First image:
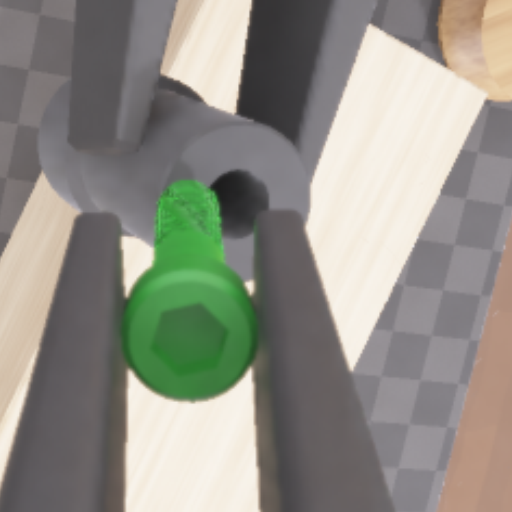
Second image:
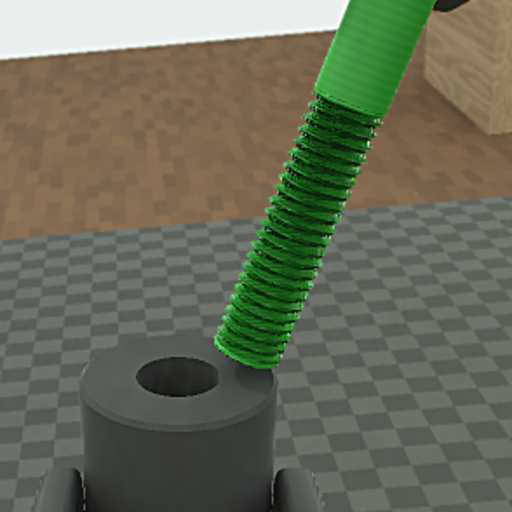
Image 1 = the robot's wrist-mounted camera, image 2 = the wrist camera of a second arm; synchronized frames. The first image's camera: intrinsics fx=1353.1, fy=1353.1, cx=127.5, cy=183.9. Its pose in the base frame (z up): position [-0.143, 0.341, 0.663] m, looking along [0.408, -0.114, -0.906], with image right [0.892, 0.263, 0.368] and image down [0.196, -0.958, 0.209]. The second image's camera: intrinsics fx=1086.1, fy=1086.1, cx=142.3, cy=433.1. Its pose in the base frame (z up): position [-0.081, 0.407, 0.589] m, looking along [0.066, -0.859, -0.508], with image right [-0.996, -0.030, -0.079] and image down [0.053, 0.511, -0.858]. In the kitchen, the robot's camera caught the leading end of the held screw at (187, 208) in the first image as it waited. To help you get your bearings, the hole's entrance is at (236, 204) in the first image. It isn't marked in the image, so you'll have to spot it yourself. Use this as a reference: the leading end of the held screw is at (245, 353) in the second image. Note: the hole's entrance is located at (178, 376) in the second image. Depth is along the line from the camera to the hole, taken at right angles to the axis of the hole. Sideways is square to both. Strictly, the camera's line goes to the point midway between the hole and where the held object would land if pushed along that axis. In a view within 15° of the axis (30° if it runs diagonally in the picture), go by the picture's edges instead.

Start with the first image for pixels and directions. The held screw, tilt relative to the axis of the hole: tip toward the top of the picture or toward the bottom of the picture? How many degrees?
Up, 10°

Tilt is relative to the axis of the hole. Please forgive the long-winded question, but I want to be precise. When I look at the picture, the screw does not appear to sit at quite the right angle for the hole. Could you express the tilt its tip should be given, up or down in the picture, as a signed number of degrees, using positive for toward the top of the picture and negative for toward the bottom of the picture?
-10°

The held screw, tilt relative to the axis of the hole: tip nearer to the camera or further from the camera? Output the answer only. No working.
Further

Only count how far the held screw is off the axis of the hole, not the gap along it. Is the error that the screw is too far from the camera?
No

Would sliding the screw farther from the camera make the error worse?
No
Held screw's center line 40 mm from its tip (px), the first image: (189, 334)
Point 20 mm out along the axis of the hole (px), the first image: (327, 252)
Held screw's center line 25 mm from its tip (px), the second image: (369, 56)
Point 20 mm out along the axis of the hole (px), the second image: (178, 137)
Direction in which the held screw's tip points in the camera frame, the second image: [-0.33, 0.85, 0.42]
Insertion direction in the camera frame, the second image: [0.02, 0.86, 0.52]
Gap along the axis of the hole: 1 mm
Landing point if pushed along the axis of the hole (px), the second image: (244, 369)
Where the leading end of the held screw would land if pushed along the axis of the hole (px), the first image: (182, 205)

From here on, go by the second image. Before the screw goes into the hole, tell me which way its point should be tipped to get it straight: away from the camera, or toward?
Away

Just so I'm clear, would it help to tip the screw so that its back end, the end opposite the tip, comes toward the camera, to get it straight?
Yes
